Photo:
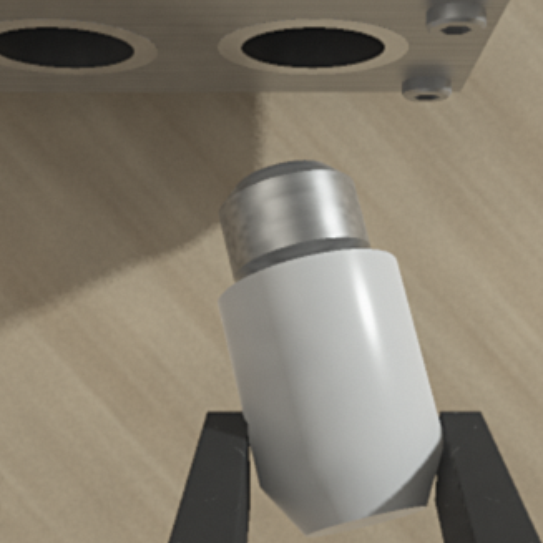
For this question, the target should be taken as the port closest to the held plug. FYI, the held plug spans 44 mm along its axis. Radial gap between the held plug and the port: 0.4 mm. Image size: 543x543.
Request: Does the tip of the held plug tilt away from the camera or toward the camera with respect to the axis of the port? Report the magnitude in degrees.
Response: 11 degrees away

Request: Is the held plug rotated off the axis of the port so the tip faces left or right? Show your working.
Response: Tip at [281, 181]
30 mm back along its center line: [337, 406]
If it were straight, that would be at [281, 416]
The difference has a component of 55.3 px right
At about 8.03 px/mm, that's 55.3 / 8.03 = 6.9 mm
Its tail end leans asin(6.9 / 30) = 13° that way, so its tip points left
Final answer: Left
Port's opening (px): [313, 48]
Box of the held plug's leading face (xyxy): [234, 160, 328, 201]
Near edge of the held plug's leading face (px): [279, 163]
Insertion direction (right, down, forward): [0.00, -1.00, 0.02]

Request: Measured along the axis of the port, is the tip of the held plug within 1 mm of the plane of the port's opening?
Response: No
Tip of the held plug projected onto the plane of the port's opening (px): [281, 49]
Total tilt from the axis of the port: 17 degrees
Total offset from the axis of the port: 4.0 mm
